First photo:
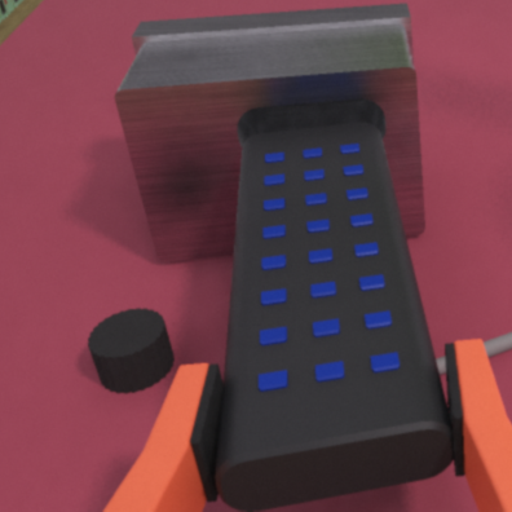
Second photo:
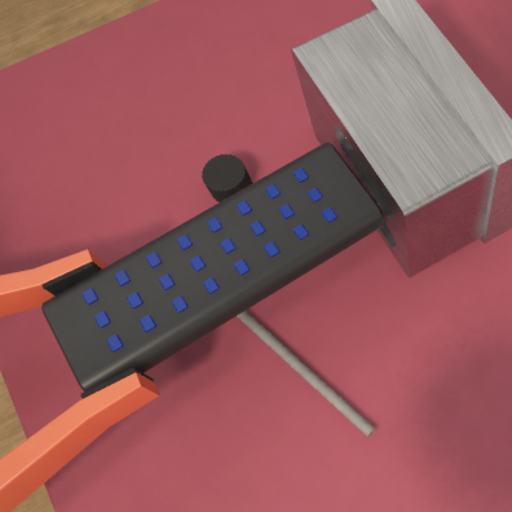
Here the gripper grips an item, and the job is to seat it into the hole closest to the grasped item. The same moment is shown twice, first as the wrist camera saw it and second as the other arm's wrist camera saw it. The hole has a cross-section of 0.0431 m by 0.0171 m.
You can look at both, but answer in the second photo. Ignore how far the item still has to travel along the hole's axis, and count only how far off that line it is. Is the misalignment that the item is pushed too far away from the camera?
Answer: Yes
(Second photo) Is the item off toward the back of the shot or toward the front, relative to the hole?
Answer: Toward the back
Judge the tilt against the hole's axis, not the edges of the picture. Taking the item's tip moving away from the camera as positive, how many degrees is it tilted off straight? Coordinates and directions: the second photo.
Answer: 2°
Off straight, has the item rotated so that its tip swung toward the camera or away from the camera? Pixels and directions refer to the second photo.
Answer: Away from the camera
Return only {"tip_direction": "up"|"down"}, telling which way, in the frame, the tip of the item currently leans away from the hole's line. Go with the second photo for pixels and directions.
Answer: {"tip_direction": "up"}
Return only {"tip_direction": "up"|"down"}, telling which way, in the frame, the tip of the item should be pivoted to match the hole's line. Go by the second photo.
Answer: {"tip_direction": "down"}
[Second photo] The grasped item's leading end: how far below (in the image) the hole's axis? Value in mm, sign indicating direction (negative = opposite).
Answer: +2.1
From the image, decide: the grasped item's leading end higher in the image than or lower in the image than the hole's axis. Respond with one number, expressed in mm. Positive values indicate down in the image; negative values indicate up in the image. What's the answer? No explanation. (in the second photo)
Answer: +2.1
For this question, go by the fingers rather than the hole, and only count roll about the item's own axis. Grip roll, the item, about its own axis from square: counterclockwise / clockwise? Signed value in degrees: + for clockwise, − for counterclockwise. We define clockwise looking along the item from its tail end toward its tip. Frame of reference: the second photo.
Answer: 0
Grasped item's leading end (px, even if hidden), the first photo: [313, 148]
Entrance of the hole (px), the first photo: [312, 129]
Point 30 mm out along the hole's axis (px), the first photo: [311, 181]
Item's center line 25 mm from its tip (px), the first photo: [317, 191]
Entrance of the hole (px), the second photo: [363, 172]
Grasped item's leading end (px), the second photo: [356, 182]
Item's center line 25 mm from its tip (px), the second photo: [300, 215]
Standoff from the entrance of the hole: 3.3 mm
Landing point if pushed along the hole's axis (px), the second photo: [363, 178]
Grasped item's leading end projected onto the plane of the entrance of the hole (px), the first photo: [313, 142]
